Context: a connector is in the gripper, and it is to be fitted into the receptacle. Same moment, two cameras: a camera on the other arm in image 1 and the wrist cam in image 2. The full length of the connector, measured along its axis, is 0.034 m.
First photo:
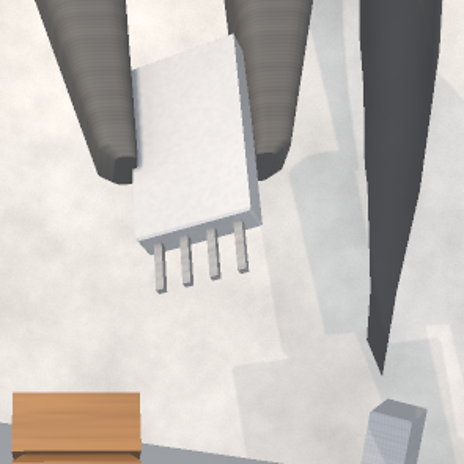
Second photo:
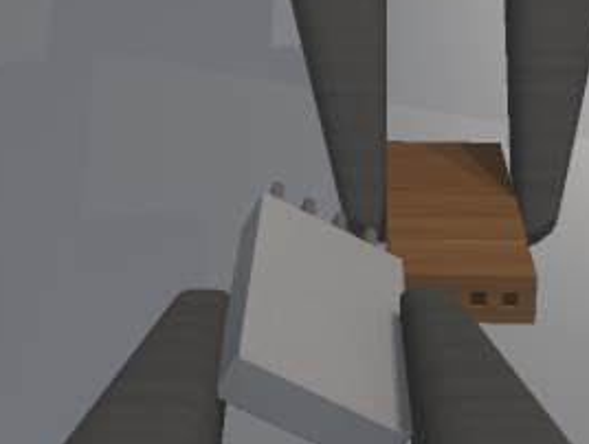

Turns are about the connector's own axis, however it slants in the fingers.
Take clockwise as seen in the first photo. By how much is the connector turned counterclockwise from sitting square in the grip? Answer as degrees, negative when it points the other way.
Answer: 28
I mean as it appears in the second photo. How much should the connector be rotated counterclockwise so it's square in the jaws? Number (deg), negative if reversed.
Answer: 28
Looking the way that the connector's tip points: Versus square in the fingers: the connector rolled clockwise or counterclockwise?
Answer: clockwise
